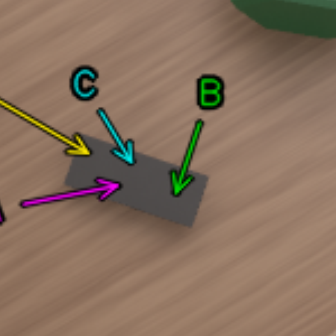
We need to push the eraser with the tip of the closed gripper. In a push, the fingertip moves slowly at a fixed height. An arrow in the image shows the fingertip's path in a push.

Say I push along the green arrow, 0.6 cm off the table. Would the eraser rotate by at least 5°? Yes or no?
Yes
